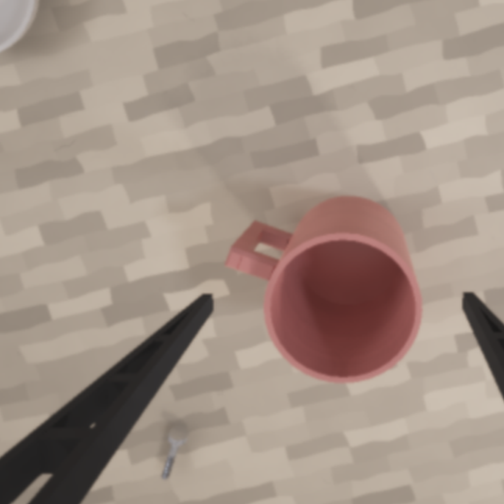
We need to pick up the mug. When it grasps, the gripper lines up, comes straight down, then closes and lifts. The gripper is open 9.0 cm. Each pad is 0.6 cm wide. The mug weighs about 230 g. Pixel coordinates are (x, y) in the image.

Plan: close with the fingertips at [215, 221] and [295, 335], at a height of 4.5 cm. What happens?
A finger catches its edge, and pushes it aside.
